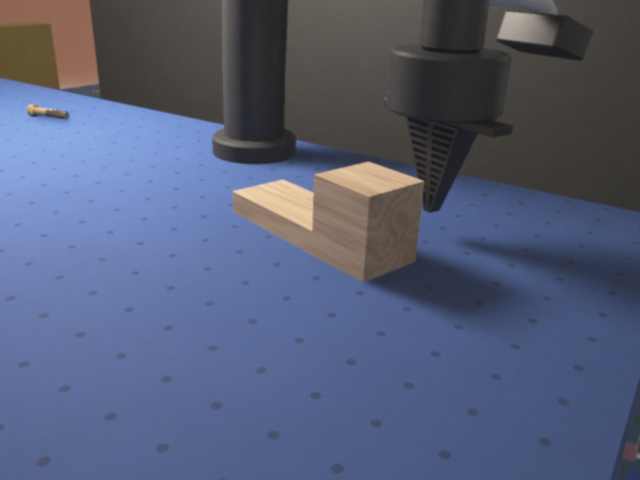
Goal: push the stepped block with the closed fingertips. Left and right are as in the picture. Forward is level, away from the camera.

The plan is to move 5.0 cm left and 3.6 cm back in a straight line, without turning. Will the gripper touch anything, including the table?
Yes
